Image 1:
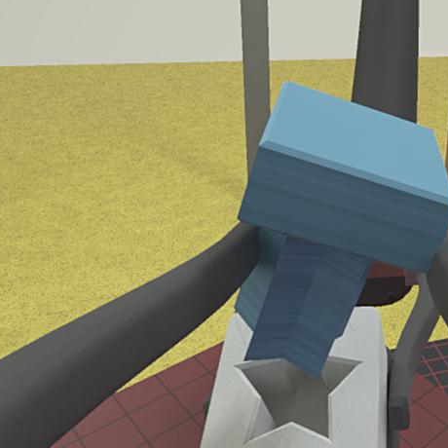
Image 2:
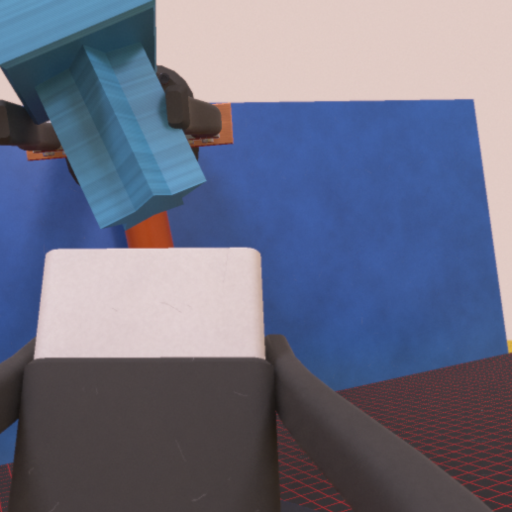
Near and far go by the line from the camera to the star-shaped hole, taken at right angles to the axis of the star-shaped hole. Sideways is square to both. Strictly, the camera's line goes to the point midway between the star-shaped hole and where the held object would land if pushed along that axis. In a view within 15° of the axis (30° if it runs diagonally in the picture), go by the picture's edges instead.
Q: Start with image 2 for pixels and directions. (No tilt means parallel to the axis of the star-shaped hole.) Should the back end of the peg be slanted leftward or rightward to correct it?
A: It should be slanted rightward.
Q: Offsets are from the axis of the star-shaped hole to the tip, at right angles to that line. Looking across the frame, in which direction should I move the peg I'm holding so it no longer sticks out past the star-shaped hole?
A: To the right.
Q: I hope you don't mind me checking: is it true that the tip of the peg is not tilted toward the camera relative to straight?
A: Yes
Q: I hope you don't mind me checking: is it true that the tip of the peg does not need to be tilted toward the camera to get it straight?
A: No
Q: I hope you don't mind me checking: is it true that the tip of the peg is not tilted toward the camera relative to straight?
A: Yes
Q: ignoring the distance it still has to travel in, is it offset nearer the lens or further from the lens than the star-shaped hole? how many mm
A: nearer the lens, 2.2 mm
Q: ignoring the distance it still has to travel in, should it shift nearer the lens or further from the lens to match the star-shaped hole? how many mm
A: further from the lens, 2.2 mm
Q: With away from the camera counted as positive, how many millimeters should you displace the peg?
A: 2.2 mm
